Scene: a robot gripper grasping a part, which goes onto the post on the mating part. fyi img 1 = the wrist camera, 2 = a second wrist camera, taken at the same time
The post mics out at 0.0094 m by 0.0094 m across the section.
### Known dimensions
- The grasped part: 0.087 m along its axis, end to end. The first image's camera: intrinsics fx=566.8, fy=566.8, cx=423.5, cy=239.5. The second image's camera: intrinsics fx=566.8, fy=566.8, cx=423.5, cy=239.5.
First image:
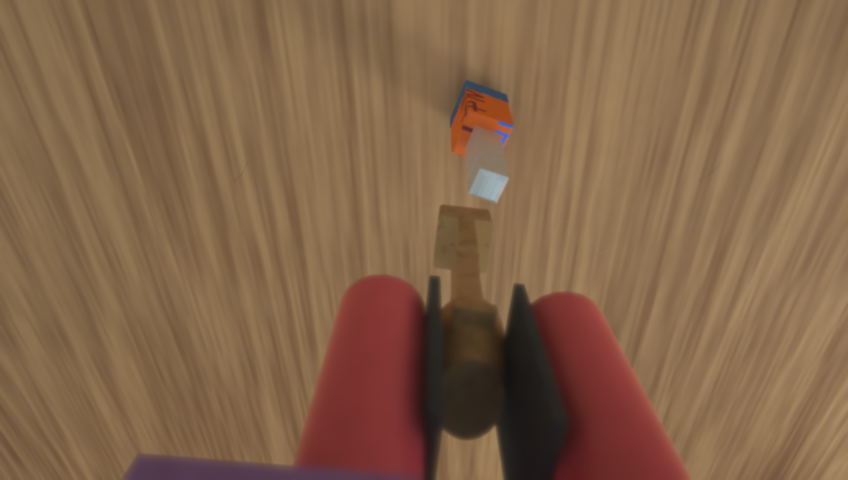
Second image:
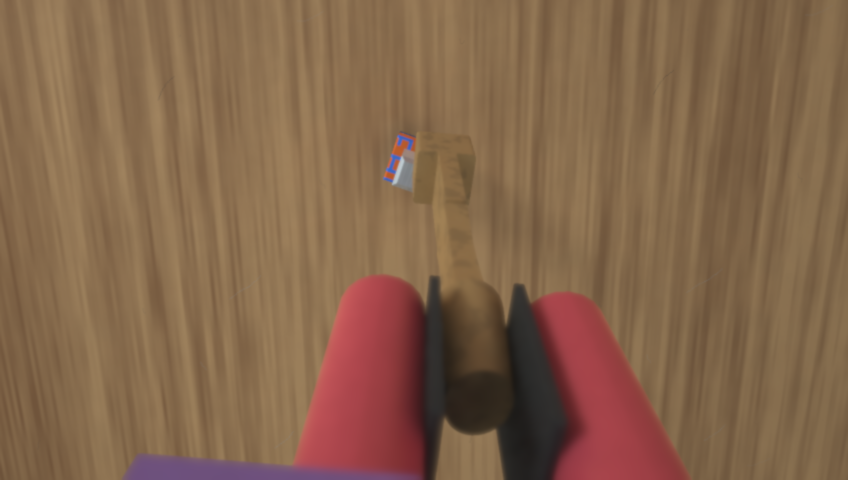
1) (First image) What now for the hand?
Swing the part's back end 17.9° away from the viewer, pivoting on its leading end. Turn it 14.1° clockwise, as seen from its back end. Shift the part 8.8 mm to the right and 5.3 mm toward the viewer. Then guide it straight on.
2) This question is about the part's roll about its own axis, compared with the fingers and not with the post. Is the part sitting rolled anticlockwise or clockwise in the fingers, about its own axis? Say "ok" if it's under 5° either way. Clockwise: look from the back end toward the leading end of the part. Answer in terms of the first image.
ok
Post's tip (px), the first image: (488, 188)
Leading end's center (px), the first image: (462, 231)
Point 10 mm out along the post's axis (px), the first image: (490, 205)
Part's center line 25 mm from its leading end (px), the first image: (463, 258)
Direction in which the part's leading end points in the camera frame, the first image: [0.05, -0.28, 0.96]
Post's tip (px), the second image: (411, 175)
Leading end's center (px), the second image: (440, 158)
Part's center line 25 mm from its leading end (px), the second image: (447, 199)
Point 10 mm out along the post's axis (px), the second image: (411, 179)
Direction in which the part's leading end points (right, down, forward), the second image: [-0.03, -0.51, 0.86]
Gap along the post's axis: 13.9 mm
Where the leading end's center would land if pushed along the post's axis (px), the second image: (438, 154)
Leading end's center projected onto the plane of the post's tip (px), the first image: (460, 206)
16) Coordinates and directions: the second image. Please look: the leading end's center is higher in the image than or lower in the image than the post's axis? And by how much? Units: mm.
Higher, 6.4 mm
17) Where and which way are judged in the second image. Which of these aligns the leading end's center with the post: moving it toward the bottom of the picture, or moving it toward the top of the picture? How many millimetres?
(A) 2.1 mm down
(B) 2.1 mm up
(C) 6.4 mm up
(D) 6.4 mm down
D
